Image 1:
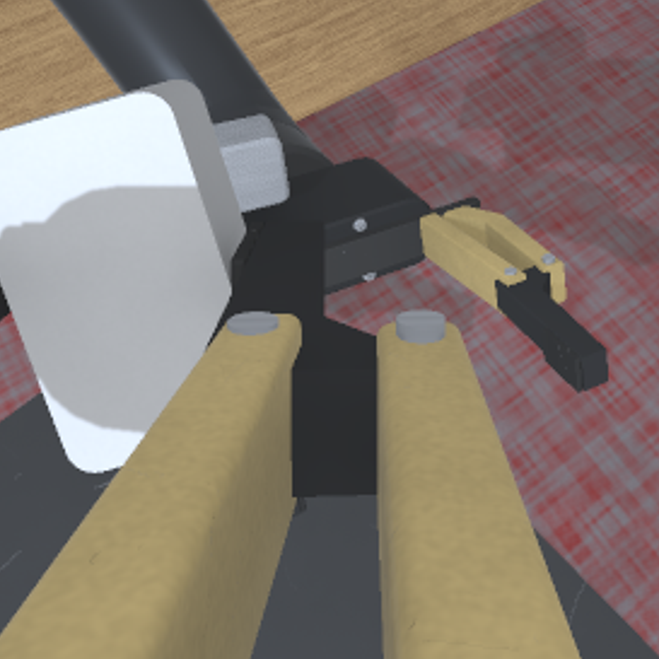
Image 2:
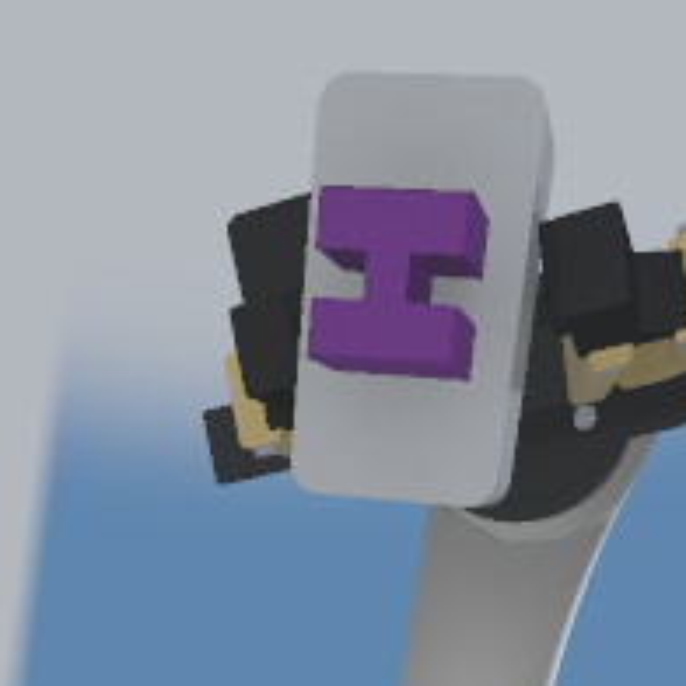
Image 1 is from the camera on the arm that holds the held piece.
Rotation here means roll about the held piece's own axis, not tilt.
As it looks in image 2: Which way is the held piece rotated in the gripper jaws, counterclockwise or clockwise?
clockwise

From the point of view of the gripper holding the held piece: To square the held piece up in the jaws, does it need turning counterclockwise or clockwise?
clockwise

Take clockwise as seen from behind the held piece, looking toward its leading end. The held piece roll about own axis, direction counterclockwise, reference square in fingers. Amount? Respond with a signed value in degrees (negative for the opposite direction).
16

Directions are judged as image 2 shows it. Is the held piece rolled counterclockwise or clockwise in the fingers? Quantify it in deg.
clockwise, 16°

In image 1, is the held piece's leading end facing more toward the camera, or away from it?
away
